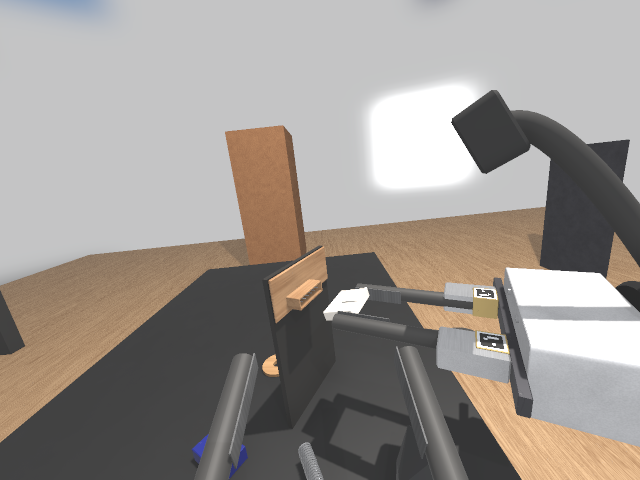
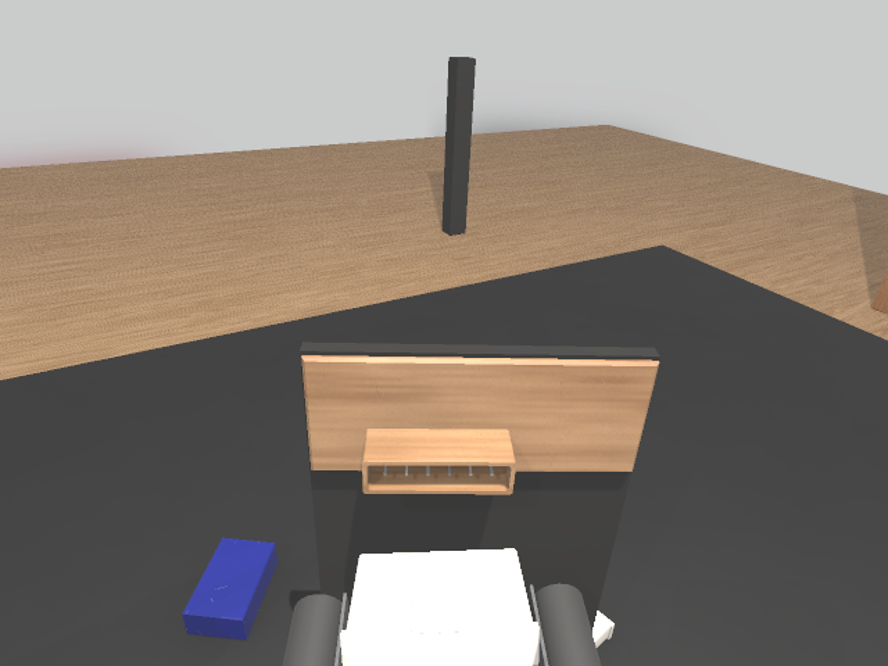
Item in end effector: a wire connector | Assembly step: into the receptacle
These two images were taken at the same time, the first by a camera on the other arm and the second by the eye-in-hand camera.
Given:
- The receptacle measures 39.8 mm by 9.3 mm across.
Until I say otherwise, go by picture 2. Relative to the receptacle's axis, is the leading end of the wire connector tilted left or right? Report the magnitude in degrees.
0 deg
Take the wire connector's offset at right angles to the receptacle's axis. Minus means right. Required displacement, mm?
-1.0 mm
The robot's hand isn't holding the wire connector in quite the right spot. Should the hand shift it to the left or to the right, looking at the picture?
It should shift it to the right.
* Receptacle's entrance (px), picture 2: (439, 478)
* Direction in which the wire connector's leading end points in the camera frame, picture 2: [-0.02, -0.27, 0.96]
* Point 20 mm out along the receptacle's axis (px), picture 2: (441, 534)
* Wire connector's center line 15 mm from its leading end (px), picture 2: (439, 608)
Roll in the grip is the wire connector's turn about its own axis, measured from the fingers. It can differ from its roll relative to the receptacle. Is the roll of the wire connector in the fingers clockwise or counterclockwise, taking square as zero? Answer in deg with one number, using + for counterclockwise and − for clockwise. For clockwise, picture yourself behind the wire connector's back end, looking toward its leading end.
0
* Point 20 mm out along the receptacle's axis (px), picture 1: (330, 297)
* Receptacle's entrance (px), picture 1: (311, 294)
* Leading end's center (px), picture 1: (334, 304)
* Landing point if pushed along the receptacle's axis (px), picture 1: (312, 301)
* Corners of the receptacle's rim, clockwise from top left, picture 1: (300, 299), (320, 281), (321, 290), (301, 308)
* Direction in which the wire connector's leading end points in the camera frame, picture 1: [-0.83, 0.20, 0.52]
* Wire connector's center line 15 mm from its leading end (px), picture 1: (348, 303)
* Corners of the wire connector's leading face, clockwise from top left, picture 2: (359, 553), (516, 547), (516, 577), (361, 583)
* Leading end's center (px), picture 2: (438, 565)
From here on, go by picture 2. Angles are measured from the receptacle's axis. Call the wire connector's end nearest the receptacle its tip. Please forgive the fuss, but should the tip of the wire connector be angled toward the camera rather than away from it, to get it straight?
Yes
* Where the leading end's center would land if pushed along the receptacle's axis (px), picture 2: (436, 497)
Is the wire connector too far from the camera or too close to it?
Too far from the camera, by 7.0 mm.
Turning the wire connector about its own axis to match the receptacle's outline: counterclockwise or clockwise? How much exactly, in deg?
3 deg clockwise
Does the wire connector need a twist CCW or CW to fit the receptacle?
It needs a 3° twist CW.
